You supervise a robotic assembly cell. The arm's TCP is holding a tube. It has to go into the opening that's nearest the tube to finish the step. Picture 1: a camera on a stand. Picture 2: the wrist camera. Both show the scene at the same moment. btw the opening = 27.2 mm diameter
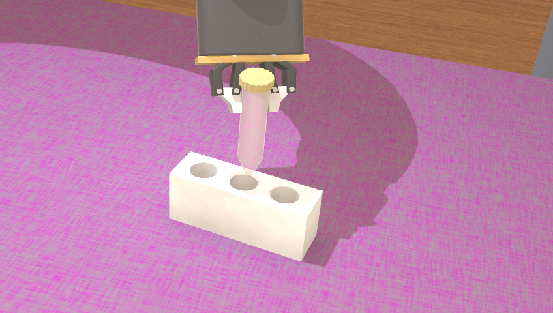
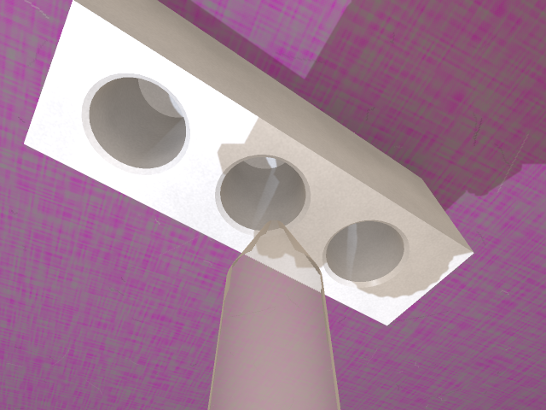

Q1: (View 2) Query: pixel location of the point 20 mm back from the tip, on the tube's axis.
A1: (274, 278)

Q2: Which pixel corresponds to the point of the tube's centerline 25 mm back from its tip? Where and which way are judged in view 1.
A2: (250, 152)

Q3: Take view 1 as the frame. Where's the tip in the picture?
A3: (248, 173)

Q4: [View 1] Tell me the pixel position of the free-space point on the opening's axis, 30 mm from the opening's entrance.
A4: (245, 155)

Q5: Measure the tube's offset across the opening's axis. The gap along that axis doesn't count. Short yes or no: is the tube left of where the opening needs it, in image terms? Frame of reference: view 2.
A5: No

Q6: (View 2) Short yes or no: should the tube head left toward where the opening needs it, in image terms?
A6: Yes

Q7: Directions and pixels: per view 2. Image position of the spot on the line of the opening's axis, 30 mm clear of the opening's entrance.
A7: (260, 261)

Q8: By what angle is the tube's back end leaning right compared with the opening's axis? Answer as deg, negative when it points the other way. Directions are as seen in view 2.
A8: 0

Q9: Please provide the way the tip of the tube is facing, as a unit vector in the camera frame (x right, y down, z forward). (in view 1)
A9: [-0.09, 0.79, 0.60]

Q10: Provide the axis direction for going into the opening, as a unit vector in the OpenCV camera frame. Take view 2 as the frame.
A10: [0.00, -0.52, 0.85]

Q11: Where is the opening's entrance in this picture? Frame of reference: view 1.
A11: (243, 181)

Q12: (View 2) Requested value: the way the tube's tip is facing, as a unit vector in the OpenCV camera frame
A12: [0.00, -0.57, 0.82]

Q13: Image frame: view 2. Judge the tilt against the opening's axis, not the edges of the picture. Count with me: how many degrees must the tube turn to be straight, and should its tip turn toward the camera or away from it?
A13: 3 degrees, away from the camera.

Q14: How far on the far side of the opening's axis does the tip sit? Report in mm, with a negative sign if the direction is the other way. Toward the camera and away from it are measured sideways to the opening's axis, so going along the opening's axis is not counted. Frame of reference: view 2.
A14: +3

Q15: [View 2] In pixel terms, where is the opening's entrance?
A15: (262, 198)

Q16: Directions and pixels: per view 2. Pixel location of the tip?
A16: (274, 228)

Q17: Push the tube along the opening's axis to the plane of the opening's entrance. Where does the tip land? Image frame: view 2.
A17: (274, 207)

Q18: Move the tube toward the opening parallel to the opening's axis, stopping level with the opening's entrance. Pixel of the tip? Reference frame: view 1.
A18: (247, 183)

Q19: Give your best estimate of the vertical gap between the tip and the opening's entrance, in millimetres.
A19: 11
